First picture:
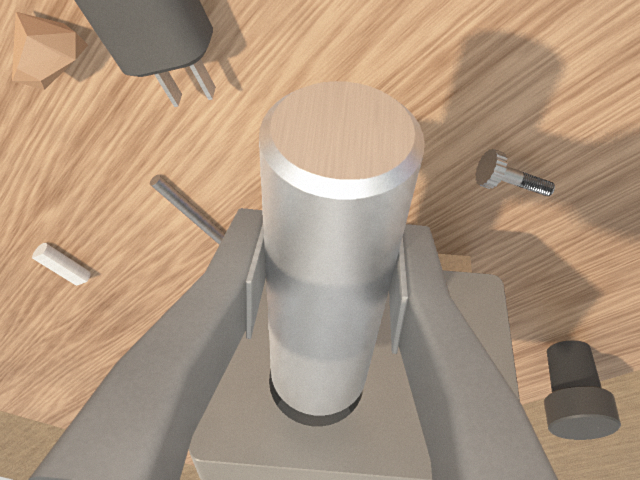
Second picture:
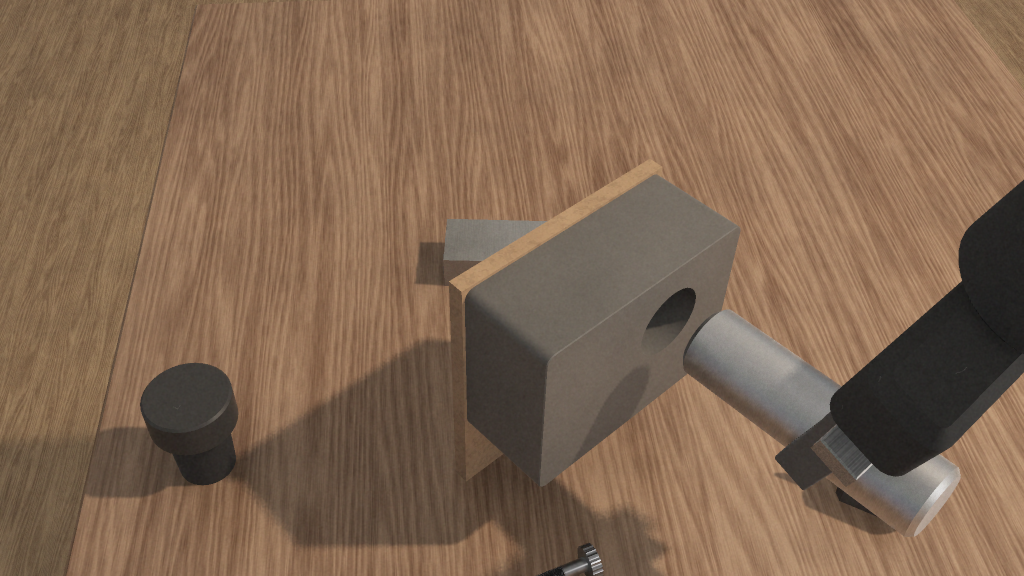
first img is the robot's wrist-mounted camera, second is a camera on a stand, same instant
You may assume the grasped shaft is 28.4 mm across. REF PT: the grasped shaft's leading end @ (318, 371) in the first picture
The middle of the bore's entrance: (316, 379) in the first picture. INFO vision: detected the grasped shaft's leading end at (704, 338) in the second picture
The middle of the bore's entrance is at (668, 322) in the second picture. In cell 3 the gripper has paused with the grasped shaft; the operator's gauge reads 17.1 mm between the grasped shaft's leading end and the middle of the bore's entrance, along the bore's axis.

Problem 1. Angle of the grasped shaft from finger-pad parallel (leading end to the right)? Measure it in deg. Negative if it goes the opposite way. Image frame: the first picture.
0
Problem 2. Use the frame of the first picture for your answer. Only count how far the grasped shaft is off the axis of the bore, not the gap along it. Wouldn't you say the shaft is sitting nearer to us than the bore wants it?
Yes
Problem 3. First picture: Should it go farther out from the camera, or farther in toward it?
Farther out from the camera, 5.0 mm.
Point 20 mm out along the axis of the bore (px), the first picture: (319, 352)
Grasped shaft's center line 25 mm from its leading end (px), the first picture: (322, 331)
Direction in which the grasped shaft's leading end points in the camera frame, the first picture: [-0.04, 0.60, 0.80]
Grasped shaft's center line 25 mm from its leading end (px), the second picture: (758, 377)
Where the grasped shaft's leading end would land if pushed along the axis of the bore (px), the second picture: (670, 313)
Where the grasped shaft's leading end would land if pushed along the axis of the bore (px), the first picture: (316, 394)
